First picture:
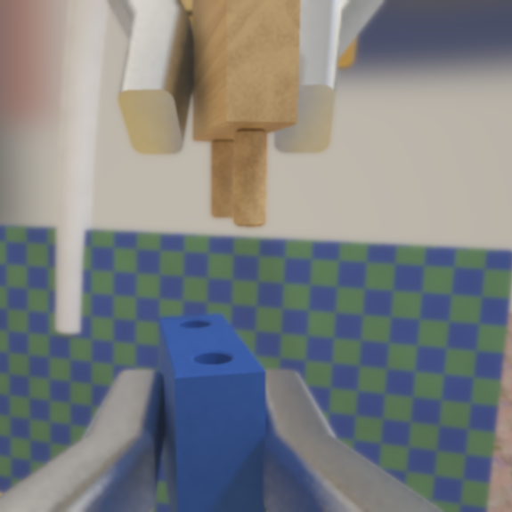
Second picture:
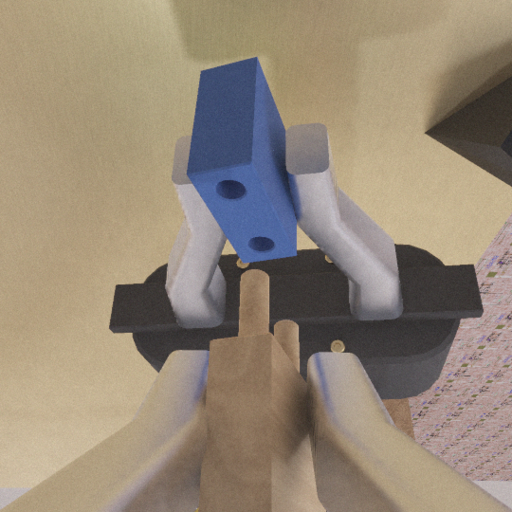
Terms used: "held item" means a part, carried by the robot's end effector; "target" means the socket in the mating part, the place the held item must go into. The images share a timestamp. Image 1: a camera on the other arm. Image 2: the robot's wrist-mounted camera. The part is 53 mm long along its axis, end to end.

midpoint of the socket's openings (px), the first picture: [202, 338]
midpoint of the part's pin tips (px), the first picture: [235, 221]
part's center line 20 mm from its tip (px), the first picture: [236, 109]
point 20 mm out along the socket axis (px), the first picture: [200, 232]
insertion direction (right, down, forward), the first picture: [0.02, 0.99, 0.14]
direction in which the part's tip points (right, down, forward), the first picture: [0.00, 0.99, 0.14]
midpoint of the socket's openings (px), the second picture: [246, 219]
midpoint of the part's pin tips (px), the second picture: [271, 301]
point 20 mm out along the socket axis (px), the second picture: [242, 296]
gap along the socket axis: 21.9 mm
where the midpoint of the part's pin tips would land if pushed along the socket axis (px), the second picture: [273, 216]
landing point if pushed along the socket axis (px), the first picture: [236, 336]
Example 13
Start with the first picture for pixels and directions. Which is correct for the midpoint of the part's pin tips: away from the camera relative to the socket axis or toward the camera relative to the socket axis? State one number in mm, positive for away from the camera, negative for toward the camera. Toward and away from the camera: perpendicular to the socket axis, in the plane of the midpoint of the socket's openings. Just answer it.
0.9
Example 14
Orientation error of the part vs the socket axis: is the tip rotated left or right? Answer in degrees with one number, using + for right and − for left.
-1.1
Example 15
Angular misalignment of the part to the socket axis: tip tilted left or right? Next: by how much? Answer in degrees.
left, 1.1°
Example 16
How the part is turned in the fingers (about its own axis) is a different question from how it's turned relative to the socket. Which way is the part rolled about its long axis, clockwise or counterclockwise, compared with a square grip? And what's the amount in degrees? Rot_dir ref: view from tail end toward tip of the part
counterclockwise, 18.0°
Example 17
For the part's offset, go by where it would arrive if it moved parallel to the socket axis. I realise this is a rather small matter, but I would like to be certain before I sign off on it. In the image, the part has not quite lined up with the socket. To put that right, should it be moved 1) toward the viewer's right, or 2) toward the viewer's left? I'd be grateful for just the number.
2
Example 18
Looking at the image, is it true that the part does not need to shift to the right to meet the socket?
Yes
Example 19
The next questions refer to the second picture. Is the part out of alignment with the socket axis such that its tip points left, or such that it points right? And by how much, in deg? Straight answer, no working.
left, 1.1°
